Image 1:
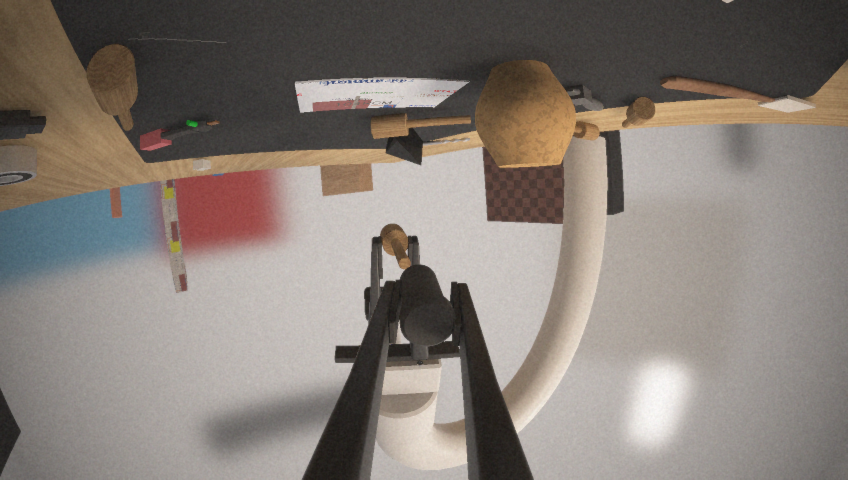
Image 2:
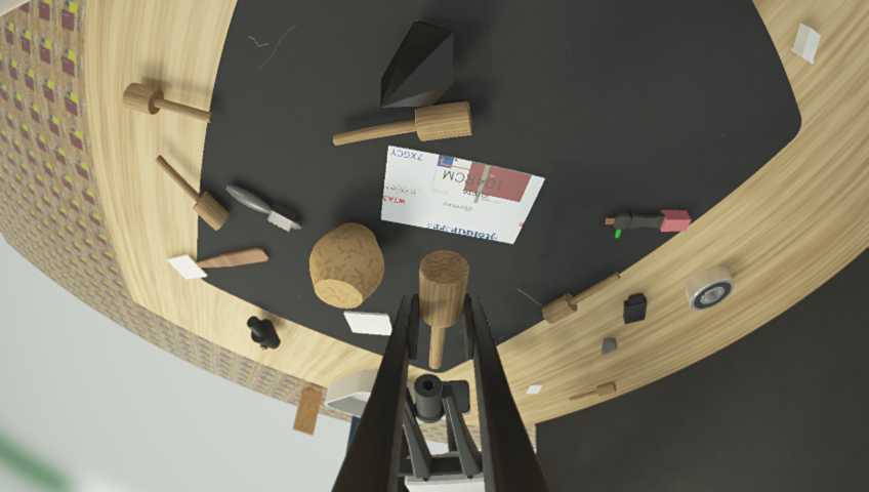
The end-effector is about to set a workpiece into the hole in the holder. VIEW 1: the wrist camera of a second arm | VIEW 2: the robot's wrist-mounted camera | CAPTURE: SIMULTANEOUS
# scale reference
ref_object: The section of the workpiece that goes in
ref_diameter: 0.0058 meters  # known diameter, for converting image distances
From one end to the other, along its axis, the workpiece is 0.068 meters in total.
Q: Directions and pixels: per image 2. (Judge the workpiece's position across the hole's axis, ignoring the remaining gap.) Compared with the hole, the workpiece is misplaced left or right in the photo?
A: Right

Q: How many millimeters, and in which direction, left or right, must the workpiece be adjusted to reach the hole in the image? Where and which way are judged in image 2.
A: 4.0 mm, left

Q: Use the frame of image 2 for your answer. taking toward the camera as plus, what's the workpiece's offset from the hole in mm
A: +1.2 mm

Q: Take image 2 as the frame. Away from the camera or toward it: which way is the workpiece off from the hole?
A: toward

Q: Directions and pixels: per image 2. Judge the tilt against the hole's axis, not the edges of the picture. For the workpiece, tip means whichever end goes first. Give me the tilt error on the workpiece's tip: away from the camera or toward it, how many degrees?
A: Away from the camera, 6°

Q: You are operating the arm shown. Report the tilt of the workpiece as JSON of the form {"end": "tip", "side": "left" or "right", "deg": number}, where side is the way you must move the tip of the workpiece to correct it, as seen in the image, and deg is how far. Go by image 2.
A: {"end": "tip", "side": "right", "deg": 3}

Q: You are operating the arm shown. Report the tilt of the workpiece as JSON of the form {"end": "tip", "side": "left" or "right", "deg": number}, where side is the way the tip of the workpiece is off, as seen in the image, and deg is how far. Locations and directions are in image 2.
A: {"end": "tip", "side": "left", "deg": 3}

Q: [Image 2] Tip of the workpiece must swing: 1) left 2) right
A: 2
